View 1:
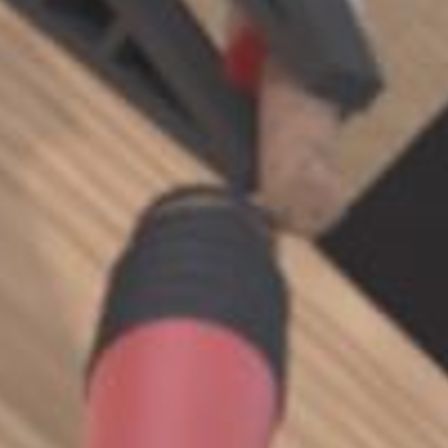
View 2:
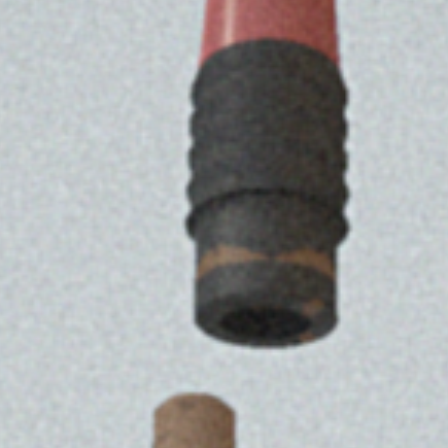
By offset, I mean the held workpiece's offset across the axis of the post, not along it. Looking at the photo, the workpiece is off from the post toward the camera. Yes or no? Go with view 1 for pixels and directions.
No

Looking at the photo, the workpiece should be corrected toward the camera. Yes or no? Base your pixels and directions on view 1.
Yes

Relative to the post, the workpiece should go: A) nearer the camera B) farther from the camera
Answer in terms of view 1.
A

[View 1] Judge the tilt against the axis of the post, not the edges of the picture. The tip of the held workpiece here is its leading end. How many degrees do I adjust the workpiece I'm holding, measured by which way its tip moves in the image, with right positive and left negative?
-2°

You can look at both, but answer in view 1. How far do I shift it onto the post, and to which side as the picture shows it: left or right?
9 mm to the right
